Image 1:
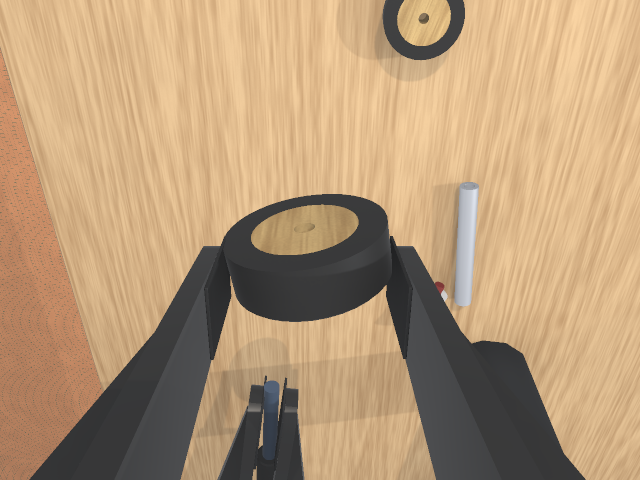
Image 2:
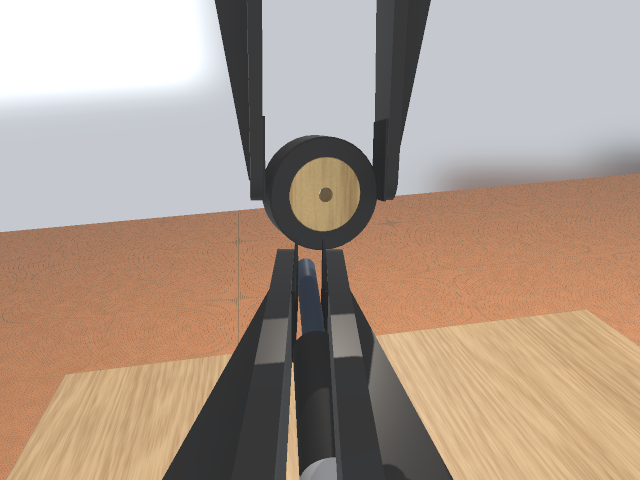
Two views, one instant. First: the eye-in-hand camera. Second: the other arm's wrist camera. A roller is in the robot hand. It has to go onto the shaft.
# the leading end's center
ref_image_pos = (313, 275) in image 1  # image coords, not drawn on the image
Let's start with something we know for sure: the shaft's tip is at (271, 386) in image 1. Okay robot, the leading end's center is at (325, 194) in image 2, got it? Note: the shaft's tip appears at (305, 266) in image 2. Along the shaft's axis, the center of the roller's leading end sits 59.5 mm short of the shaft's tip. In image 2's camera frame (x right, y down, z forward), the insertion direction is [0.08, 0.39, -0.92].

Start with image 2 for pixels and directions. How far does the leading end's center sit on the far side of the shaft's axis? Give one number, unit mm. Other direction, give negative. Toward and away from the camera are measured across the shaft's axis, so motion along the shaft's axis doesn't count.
-2.1
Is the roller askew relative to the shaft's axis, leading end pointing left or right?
right
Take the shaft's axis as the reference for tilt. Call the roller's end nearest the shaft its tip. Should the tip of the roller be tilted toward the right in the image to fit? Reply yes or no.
no
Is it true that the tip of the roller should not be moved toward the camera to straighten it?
Yes
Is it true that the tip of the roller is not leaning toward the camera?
No
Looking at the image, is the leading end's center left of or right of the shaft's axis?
right
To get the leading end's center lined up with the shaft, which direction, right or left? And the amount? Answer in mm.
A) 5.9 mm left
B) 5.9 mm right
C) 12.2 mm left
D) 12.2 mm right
C
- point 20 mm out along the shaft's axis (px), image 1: (273, 350)
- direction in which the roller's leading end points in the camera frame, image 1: [0.15, 0.87, 0.46]
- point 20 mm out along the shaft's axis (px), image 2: (302, 242)
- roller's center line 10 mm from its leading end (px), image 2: (318, 191)
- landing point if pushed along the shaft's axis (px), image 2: (342, 252)
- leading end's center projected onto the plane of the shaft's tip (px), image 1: (302, 398)
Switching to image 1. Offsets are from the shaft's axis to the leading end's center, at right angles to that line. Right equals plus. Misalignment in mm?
11.5 mm
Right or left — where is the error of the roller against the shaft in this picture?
Right
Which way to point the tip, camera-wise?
Away from the camera.
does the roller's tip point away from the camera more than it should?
no
